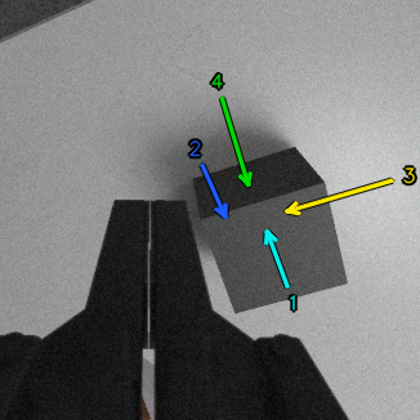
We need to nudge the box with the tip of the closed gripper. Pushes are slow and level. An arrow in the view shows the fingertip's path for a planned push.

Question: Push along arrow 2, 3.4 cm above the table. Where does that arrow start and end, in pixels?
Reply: From (202, 165) to (225, 216)

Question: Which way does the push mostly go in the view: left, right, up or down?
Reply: down

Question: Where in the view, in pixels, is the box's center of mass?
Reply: (265, 228)

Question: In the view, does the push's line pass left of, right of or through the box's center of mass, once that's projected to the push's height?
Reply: Left of it

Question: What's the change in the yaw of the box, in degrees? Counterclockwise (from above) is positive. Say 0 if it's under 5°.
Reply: 13
